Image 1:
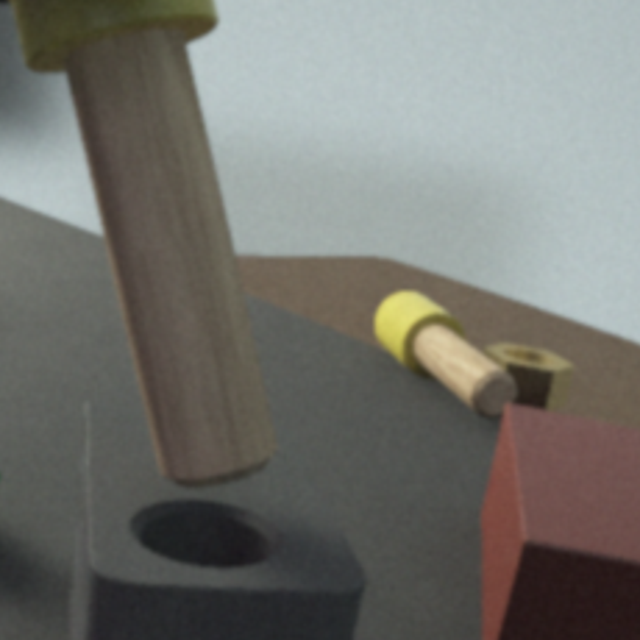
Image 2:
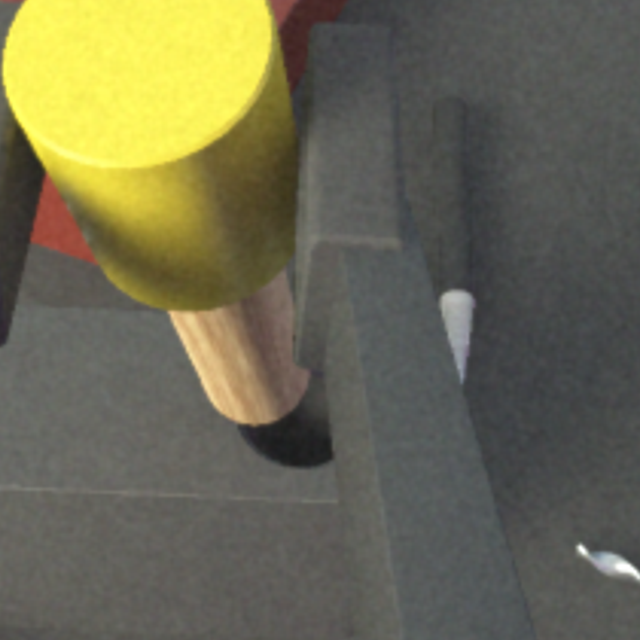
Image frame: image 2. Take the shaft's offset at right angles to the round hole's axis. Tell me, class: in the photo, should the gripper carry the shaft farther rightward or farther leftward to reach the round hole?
It should carry it farther rightward.
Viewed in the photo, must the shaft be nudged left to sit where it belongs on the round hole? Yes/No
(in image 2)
No
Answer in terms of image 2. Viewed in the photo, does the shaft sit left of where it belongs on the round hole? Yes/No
Yes
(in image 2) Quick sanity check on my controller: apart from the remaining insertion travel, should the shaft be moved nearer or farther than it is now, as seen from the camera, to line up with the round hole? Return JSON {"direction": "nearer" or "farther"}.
{"direction": "nearer"}
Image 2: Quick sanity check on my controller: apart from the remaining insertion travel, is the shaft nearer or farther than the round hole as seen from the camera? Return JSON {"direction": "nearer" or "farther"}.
{"direction": "farther"}
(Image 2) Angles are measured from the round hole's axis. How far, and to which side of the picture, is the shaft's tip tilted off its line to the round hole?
8° to the right
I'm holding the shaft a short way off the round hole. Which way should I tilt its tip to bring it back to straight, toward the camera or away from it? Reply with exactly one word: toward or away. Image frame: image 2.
toward
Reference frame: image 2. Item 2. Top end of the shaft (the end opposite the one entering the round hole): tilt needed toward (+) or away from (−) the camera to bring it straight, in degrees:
-19°
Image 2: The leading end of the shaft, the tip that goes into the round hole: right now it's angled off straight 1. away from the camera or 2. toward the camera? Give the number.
1
